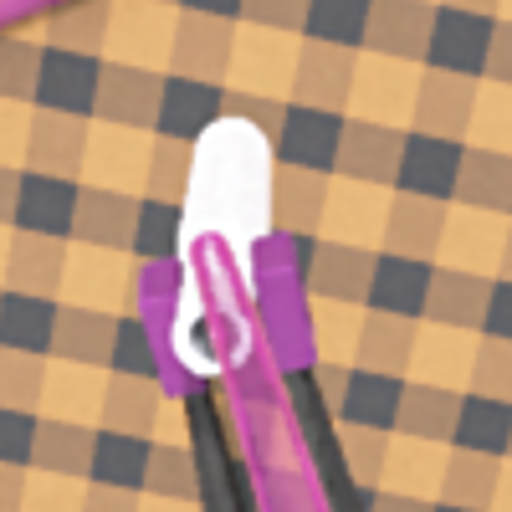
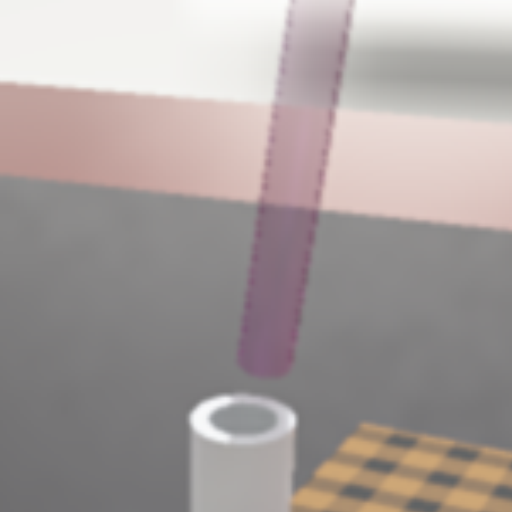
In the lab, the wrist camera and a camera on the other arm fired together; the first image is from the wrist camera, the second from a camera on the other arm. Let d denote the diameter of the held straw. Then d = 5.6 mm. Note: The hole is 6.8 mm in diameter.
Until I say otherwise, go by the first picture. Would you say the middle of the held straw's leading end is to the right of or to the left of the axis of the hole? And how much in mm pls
1.6 mm left

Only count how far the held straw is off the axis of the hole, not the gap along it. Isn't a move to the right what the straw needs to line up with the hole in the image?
Yes

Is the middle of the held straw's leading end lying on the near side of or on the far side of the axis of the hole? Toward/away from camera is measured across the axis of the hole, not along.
Near side
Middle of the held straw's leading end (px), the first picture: (210, 252)
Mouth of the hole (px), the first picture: (213, 337)
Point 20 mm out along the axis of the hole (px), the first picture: (208, 385)
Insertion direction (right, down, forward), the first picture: [-0.01, -0.44, 0.90]
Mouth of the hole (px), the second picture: (243, 418)
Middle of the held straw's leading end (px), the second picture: (264, 365)
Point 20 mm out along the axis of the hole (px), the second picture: (248, 205)
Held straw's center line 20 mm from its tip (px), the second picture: (295, 165)
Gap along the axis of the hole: 0.5 mm
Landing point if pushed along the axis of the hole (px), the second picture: (263, 369)
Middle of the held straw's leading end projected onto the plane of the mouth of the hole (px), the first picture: (210, 251)
